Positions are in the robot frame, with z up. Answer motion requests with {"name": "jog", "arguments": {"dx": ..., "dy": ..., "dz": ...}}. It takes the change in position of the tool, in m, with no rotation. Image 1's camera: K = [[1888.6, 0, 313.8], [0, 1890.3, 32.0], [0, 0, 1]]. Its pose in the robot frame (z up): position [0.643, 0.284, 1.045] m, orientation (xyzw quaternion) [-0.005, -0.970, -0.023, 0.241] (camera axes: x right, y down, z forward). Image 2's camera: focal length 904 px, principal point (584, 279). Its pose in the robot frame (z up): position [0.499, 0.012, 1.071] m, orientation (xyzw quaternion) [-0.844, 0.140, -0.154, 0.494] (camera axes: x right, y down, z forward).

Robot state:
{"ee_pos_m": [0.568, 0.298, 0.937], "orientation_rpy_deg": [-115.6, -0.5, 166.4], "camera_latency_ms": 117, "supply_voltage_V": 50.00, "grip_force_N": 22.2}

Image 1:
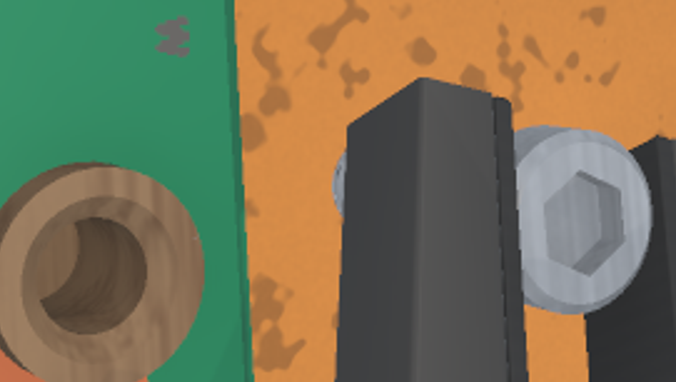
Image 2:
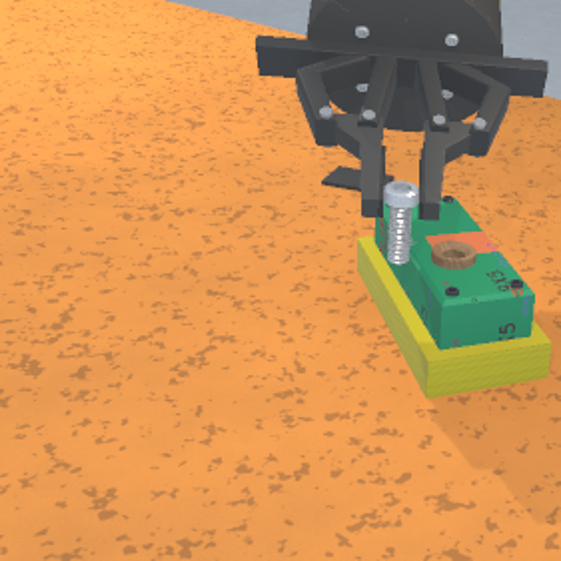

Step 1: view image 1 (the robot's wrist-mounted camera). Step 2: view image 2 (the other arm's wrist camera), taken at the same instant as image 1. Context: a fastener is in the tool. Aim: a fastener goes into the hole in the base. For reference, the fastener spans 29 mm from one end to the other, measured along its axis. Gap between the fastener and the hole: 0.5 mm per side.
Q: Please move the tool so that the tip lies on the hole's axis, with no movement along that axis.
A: {"name": "jog", "arguments": {"dx": 0.023, "dy": 0.006, "dz": 0.000}}
